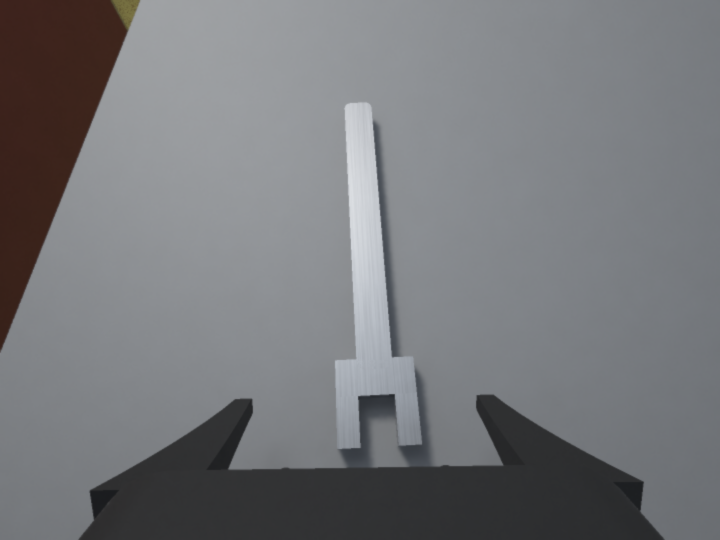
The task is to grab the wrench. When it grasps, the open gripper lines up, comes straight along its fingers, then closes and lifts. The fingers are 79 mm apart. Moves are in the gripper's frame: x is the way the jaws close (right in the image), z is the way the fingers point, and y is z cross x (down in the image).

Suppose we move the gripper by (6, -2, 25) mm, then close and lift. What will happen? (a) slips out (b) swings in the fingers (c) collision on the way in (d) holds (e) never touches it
d
